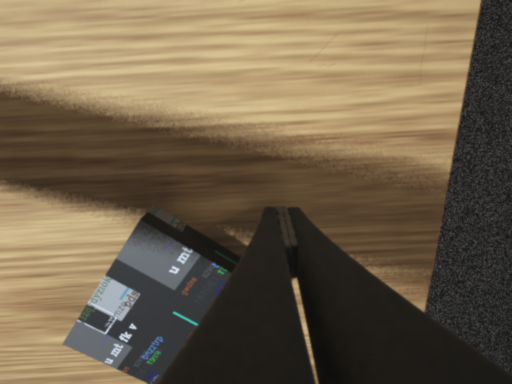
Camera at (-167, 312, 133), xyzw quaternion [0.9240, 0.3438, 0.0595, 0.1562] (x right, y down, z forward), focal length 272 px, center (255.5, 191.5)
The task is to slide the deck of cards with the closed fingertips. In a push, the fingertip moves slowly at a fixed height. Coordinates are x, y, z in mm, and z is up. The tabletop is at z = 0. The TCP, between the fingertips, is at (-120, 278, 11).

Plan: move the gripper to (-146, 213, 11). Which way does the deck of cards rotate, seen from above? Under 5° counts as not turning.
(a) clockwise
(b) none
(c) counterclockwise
c

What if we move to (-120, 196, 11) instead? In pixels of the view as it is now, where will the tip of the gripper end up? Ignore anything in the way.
(184, 318)
